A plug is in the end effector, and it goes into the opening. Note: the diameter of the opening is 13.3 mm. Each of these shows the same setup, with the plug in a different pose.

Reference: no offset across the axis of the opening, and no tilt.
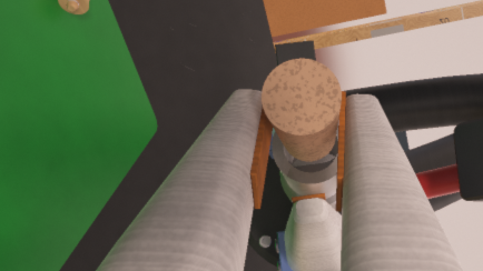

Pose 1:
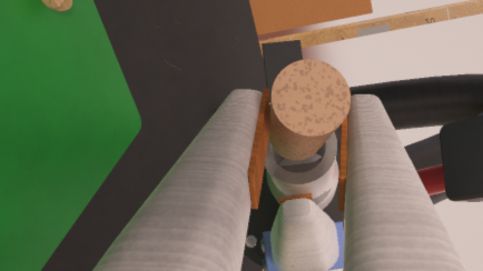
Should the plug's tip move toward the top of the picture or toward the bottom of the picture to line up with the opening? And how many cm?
0.0 cm
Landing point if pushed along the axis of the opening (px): (297, 144)
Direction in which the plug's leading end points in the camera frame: [-0.19, 0.18, 0.96]

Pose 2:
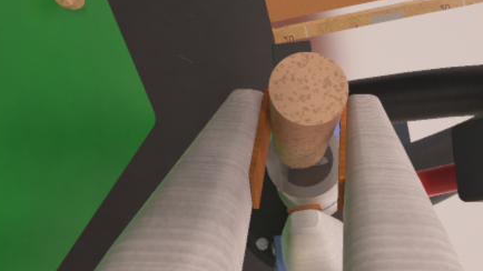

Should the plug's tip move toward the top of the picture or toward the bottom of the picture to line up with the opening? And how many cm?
0.2 cm down
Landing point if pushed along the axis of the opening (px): (302, 150)
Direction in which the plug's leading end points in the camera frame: [-0.15, 0.29, 0.94]

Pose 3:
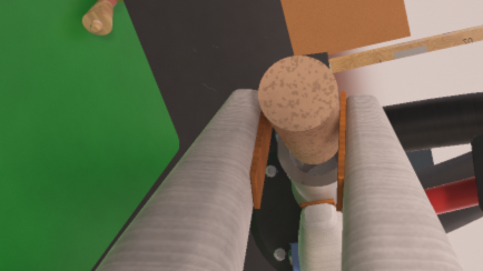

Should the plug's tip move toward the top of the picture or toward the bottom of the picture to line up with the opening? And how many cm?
0.0 cm
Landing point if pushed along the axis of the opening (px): (317, 148)
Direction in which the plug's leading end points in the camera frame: [0.01, 0.24, 0.97]

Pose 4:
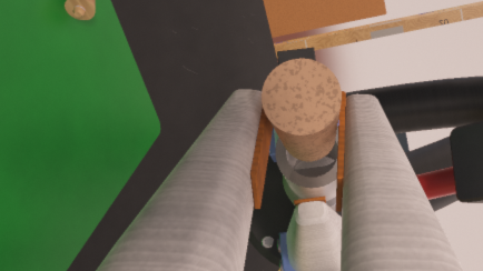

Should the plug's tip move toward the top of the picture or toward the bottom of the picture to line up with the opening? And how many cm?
0.0 cm
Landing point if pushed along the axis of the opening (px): (312, 151)
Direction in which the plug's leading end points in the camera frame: [-0.05, 0.19, 0.98]

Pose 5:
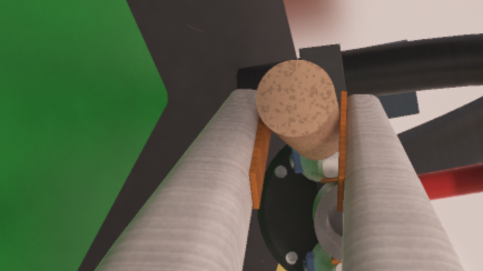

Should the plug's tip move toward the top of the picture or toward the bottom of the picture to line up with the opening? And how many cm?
2.0 cm down
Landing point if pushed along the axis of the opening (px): (317, 134)
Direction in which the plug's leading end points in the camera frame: [0.05, 0.18, 0.98]

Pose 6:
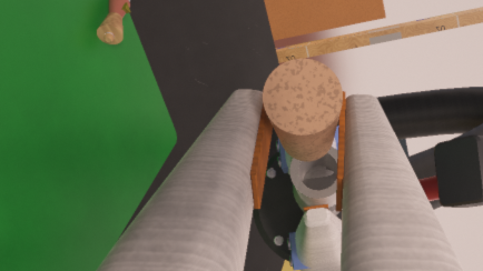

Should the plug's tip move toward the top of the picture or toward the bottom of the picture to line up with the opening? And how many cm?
0.2 cm up
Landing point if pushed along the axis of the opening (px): (315, 176)
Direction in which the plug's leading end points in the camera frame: [-0.07, 0.19, 0.98]

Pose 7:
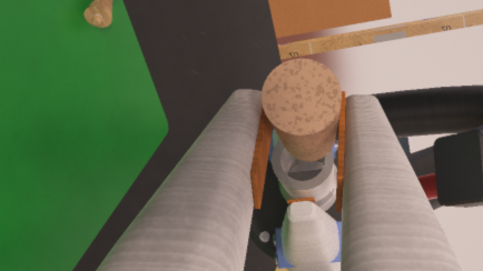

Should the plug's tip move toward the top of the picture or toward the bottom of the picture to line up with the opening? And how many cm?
0.3 cm up
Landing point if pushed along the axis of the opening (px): (315, 167)
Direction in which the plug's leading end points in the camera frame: [-0.05, 0.19, 0.98]
